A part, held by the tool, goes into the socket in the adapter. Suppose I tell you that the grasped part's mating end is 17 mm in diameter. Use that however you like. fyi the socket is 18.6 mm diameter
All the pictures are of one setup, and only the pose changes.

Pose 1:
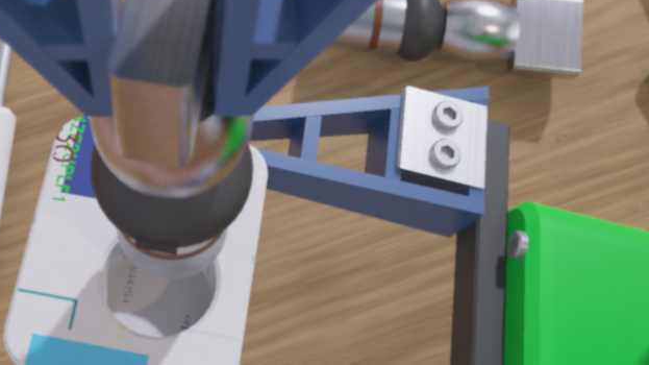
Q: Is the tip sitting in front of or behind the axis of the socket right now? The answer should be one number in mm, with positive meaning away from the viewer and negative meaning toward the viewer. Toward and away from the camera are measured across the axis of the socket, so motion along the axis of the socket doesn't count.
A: 4.4
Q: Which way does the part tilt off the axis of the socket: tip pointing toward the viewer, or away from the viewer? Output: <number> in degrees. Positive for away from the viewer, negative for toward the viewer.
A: 0.0
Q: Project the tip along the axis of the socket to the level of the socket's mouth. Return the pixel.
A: [172, 251]
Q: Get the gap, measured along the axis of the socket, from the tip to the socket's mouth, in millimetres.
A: 11.8

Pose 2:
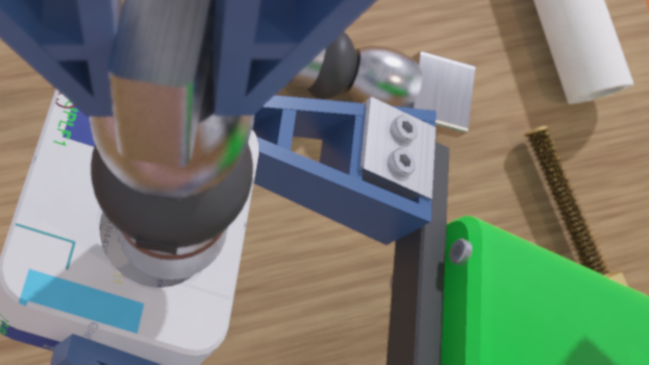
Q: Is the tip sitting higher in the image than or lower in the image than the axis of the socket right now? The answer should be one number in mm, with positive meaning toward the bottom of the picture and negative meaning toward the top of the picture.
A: 3.2
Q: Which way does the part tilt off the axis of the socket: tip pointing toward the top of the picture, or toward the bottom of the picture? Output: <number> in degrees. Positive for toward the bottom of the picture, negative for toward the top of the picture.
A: -4.1
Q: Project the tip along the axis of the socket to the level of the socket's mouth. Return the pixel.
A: [156, 249]
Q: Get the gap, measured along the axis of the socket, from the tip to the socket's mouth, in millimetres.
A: 9.3

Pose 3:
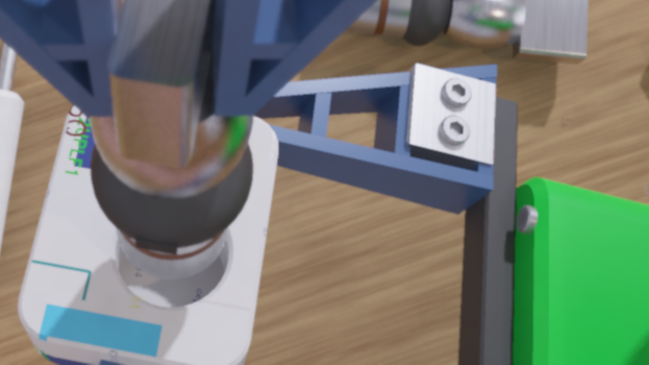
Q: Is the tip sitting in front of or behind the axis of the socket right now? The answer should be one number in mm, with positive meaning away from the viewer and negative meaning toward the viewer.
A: 0.0
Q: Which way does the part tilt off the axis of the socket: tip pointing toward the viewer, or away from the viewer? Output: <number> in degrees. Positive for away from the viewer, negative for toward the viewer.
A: 0.0
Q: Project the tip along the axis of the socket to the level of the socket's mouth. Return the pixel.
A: [172, 249]
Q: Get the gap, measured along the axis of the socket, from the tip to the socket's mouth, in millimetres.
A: 10.9

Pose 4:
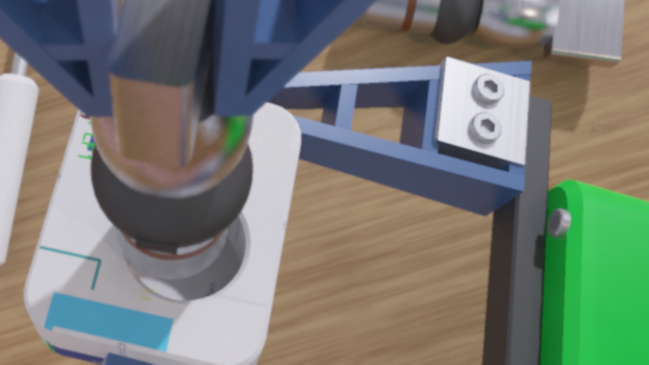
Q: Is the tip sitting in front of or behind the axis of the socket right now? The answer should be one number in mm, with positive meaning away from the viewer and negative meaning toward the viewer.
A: 0.9
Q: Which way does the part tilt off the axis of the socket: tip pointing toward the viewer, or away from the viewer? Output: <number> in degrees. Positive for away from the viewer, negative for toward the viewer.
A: 0.0
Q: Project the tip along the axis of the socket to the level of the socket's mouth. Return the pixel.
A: [172, 234]
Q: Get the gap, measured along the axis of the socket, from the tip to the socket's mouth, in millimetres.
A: 3.7

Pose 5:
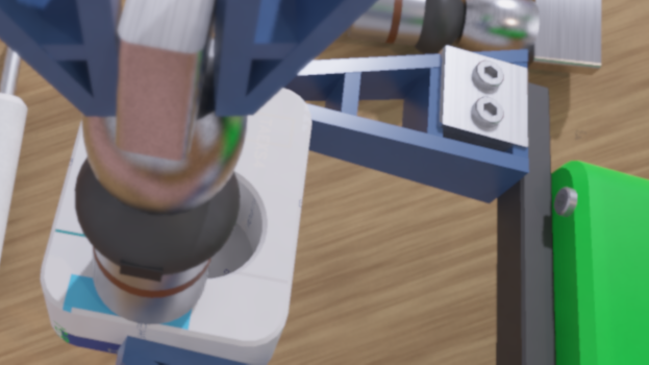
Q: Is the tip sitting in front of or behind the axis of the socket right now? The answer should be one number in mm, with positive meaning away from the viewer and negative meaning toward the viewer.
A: -9.5
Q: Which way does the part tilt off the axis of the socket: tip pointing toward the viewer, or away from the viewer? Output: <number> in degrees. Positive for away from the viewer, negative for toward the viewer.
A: -5.0
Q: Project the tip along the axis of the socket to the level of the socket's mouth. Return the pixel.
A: [149, 274]
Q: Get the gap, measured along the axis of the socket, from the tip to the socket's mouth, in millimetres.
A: 0.9

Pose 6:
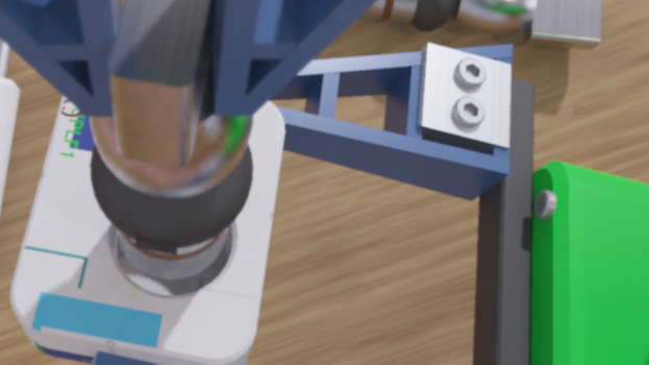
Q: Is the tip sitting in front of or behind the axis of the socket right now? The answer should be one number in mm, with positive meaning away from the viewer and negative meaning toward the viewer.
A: 0.6
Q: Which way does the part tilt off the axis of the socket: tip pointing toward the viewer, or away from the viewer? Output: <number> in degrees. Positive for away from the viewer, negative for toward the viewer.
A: 0.0
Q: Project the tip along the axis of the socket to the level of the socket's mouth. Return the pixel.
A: [171, 231]
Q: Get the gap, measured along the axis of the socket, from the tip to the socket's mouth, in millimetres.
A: 2.0

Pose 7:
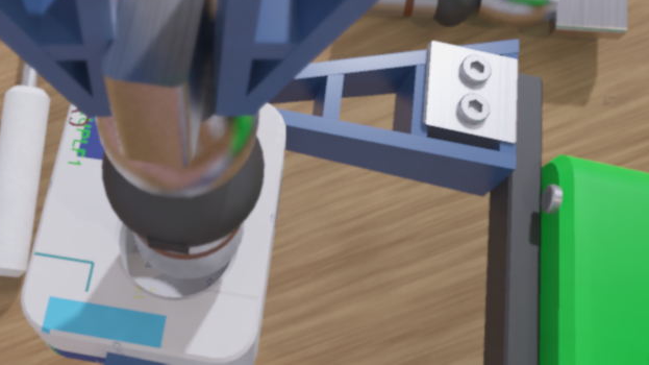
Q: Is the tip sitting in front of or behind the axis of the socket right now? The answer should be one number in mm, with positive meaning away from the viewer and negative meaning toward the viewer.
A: -0.7
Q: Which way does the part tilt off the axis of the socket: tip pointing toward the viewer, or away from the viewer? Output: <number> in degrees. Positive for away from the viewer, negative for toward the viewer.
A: 0.3
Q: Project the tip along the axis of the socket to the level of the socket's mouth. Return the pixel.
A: [190, 239]
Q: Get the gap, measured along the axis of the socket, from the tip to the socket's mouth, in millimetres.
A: 6.6

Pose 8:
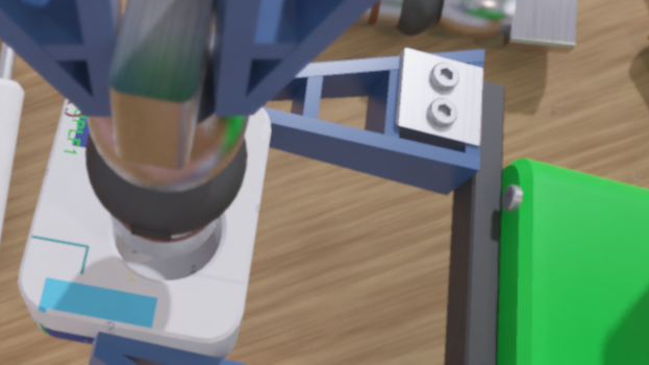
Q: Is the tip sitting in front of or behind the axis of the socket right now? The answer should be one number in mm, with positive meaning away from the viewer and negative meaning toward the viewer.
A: -1.9
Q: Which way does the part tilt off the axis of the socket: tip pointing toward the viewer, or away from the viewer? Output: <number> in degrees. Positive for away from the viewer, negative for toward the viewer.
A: 3.9
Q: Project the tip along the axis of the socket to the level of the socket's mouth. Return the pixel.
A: [165, 236]
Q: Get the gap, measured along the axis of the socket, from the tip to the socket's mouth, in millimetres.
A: 14.2
